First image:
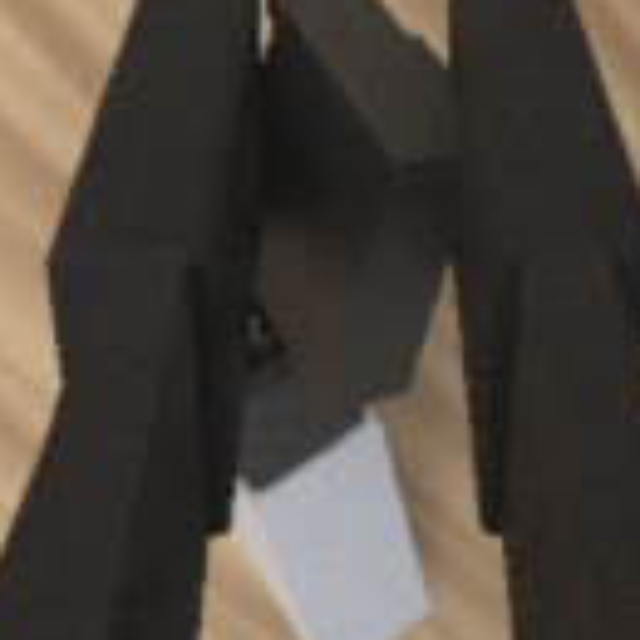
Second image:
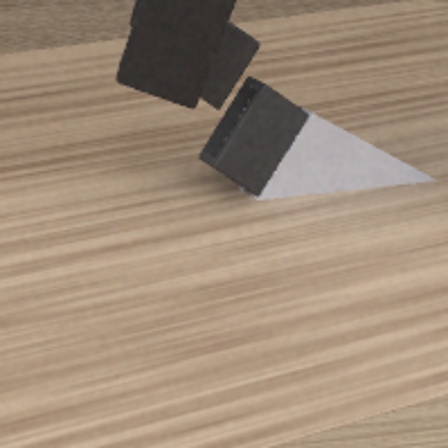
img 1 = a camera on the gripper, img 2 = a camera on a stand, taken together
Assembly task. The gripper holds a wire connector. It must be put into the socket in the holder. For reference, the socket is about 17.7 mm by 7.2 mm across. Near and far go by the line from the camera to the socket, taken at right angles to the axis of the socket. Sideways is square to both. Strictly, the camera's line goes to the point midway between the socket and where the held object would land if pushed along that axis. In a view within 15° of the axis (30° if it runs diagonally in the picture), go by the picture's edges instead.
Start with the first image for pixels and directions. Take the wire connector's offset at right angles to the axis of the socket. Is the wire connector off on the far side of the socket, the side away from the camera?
No
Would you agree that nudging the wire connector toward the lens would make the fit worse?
Yes
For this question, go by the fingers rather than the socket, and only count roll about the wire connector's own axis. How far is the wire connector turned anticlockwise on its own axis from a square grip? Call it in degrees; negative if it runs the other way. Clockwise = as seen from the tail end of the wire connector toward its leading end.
26
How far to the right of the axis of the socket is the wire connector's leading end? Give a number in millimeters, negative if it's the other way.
6.9
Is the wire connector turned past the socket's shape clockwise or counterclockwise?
clockwise
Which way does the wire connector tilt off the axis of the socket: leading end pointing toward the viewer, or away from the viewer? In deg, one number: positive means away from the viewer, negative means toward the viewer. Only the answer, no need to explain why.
-7
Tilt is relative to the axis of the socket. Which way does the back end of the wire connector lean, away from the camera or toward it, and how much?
Away from the camera, 7 degrees.
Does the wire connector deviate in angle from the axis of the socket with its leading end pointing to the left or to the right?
Left
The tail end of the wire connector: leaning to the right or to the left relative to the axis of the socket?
Right
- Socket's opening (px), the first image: [209, 283]
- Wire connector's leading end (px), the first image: [315, 322]
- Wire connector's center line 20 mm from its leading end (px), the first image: [365, 109]
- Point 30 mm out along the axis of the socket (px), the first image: [129, 8]
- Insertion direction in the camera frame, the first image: [0.09, 0.70, 0.71]
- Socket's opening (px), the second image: [230, 120]
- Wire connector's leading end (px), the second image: [240, 76]
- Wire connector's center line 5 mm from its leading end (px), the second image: [221, 63]
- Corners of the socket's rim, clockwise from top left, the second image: [246, 84], [257, 89], [215, 157], [204, 151]
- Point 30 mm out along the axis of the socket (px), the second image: [122, 46]
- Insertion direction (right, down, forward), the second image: [0.71, 0.40, 0.59]
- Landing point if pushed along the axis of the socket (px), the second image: [247, 82]
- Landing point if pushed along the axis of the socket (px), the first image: [318, 338]
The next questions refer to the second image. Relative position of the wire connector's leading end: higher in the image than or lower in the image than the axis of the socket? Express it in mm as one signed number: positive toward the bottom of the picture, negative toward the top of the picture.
-9.3
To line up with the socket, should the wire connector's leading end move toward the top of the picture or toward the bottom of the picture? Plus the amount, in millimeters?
Down, 9.3 mm
